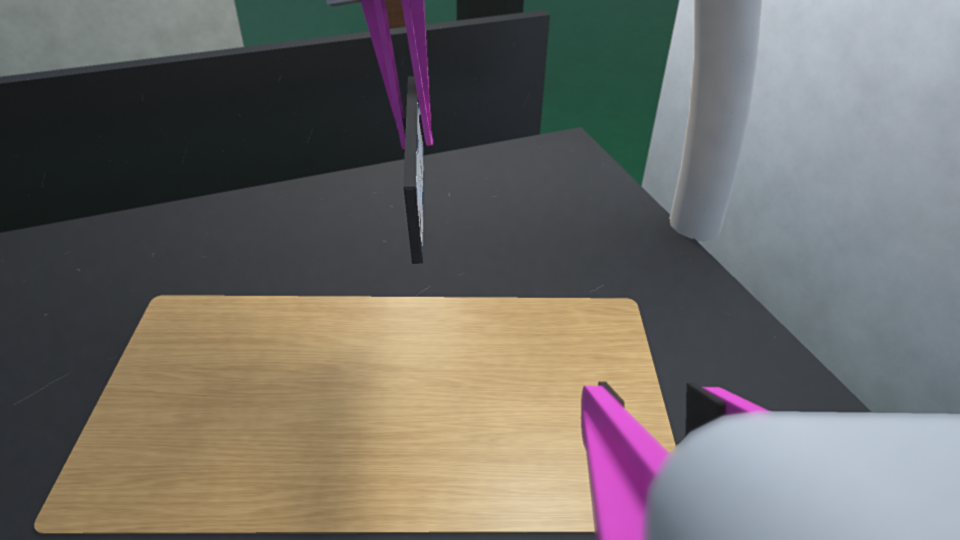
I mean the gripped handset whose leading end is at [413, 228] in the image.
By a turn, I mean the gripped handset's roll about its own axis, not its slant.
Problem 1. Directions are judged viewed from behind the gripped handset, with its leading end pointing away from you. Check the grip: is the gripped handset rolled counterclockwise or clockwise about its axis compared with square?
counterclockwise
